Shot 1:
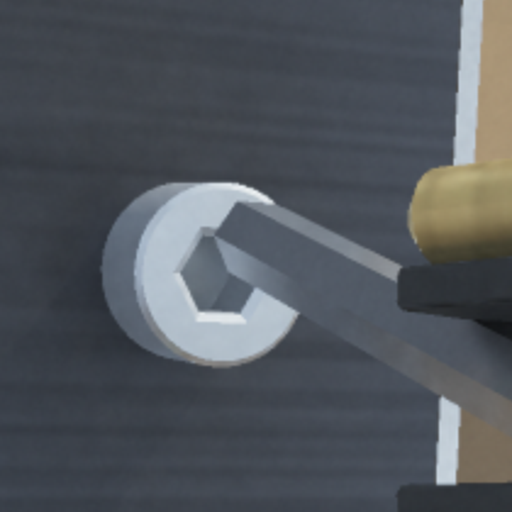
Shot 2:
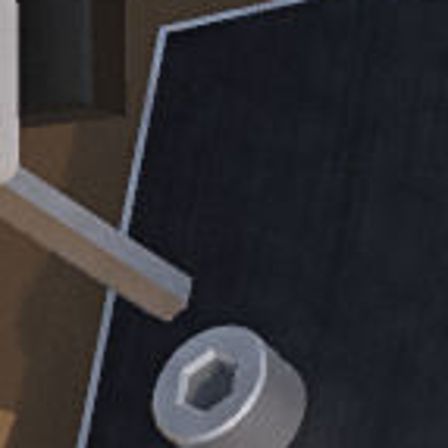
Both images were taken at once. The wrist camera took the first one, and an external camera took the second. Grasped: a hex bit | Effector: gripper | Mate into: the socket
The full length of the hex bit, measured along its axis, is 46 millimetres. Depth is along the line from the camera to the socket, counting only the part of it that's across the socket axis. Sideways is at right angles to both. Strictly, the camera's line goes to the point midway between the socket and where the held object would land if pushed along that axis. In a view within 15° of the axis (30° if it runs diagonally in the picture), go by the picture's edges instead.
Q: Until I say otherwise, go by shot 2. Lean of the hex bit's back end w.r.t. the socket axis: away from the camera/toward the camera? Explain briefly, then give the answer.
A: If it were straight, the hex bit would be seen about 47° from end-on
It's seen about 55° from end-on
Its back end leans 55 - 47 = 8° away from the camera, so its tip points toward the camera
Answer: away

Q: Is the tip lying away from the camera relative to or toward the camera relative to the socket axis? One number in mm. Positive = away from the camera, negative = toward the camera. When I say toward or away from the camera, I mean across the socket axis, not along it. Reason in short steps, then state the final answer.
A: Shot 2: tip at (174, 298), socket at (206, 381)
Shot 1: tip at (250, 236), socket at (224, 275)
Let g be the gap along the axis, d the offset away from shot 2's camera, and s the offset downward in shot 2
s ≈ -3.5 mm
In shot 2 it looks 7.0 mm out along the axis: 0.72 g + 0.69 d = 7.0
In shot 1 it looks 1.3 mm out along the axis: 0.37 g - 0.59 d + 0.72 s = 1.3
Solving: g = 9.9 mm, d = -0.2 mm
Answer: -0.2

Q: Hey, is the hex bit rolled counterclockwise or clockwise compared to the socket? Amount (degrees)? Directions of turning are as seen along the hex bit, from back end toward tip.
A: clockwise, 1°

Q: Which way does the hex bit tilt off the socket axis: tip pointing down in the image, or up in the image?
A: up

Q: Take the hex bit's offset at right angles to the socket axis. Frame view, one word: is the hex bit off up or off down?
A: up

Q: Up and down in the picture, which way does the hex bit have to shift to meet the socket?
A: Down

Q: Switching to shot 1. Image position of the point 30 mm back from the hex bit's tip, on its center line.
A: (475, 358)

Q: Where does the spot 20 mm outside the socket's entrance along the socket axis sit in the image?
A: (353, 289)

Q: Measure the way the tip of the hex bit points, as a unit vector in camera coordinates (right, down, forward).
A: [-0.46, -0.32, 0.83]

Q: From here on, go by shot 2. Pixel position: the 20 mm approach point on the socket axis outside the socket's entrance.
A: (80, 271)

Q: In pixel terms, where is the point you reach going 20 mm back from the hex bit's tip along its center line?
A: (11, 193)

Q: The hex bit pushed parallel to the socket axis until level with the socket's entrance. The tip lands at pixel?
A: (235, 353)

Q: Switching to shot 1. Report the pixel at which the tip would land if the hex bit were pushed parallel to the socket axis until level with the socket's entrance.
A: (191, 233)
